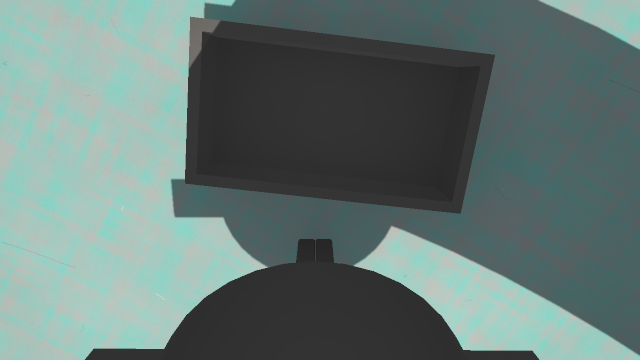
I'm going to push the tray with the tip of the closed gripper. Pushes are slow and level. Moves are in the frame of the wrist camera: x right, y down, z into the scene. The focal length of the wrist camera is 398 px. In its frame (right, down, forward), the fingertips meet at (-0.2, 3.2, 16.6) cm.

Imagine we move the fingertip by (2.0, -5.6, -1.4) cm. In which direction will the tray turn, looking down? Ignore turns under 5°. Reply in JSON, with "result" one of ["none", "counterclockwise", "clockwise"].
{"result": "counterclockwise"}
